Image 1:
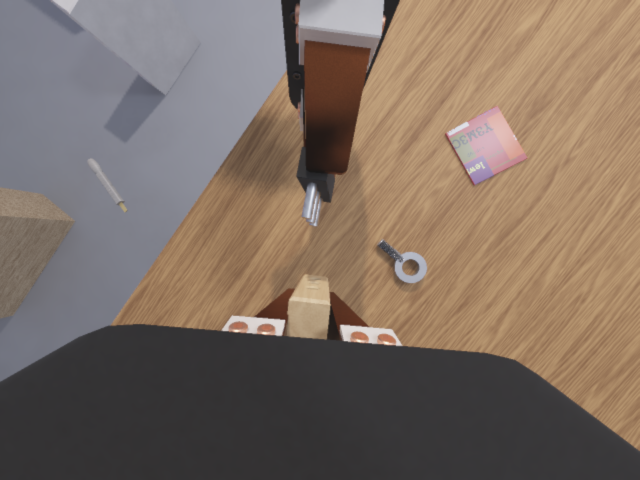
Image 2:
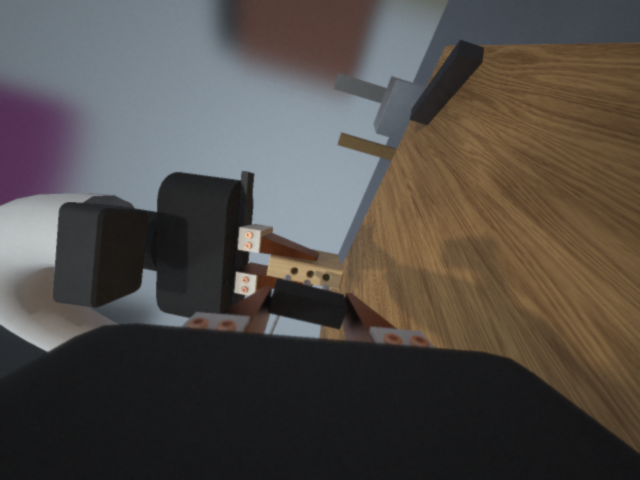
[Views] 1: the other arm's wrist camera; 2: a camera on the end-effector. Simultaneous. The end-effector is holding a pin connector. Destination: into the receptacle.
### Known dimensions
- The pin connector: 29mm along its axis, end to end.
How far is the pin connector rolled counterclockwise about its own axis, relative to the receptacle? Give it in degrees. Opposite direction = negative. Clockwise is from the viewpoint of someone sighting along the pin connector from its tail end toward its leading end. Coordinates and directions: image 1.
-5

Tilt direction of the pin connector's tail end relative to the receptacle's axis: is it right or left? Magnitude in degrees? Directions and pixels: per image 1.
5 degrees right

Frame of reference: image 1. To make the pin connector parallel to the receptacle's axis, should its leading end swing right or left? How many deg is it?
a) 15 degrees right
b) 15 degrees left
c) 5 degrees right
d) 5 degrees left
c

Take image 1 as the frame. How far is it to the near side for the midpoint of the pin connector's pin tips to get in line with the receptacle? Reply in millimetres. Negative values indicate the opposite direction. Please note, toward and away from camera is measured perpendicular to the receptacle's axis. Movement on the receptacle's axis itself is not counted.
-2.7

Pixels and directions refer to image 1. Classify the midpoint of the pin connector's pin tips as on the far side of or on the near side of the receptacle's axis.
near side

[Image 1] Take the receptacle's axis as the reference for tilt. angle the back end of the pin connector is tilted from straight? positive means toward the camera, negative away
-3°

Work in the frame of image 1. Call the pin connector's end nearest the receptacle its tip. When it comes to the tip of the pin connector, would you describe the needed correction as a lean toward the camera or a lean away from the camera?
Away

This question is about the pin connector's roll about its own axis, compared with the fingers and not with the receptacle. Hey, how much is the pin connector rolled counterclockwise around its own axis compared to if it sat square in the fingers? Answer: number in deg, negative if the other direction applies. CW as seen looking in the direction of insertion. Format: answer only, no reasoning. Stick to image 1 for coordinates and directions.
-11
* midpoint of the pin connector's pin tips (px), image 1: (310, 222)
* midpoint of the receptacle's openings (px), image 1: (313, 282)
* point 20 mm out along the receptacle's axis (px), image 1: (318, 243)
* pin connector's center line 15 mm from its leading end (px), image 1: (315, 193)
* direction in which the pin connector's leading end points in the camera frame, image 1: [-0.19, 0.98, -0.06]
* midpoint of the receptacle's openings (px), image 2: (310, 274)
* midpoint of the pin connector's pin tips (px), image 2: (307, 283)
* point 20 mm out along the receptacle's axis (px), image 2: (310, 285)
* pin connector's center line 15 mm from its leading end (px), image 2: (307, 295)
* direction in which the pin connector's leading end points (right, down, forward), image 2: [-0.05, -0.28, 0.96]
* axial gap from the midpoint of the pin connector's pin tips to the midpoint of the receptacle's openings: 29.8 mm
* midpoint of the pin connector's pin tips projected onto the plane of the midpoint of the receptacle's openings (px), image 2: (308, 267)
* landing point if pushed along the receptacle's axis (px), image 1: (303, 282)

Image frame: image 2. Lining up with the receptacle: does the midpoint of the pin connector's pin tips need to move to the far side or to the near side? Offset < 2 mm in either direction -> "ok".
far side

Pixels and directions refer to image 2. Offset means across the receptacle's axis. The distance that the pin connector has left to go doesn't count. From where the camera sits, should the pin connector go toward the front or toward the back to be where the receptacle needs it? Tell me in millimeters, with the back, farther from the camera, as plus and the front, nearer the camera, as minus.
+5.2 mm
